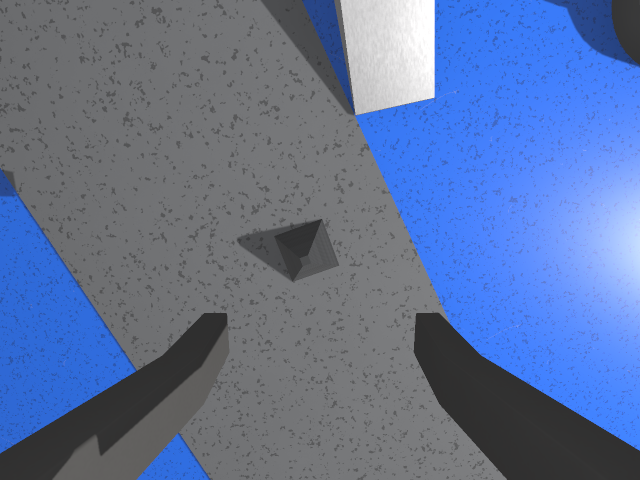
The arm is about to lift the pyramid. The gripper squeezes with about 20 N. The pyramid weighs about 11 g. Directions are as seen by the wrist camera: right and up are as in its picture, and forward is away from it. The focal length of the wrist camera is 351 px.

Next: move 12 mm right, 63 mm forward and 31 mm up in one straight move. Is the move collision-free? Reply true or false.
true
